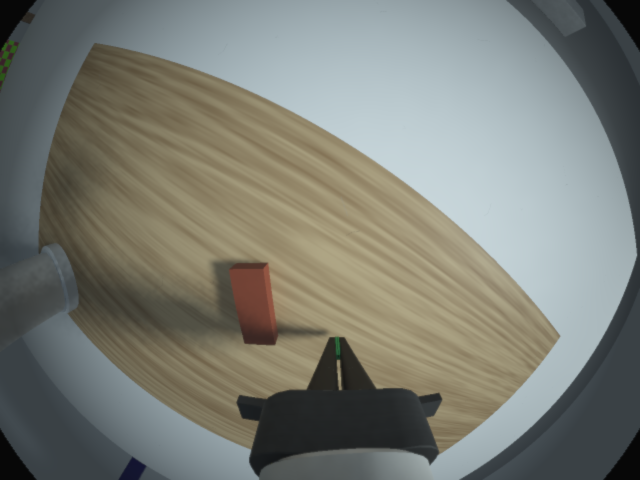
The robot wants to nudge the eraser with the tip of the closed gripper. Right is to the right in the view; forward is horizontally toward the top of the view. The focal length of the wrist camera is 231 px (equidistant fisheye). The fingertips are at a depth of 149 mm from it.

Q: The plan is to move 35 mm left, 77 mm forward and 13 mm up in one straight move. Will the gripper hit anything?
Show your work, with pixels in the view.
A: Path of the gripper's tip: [336, 339] to [275, 231]
Height above the table: 7 mm to 20 mm
Nothing is in the way.
Answer: No
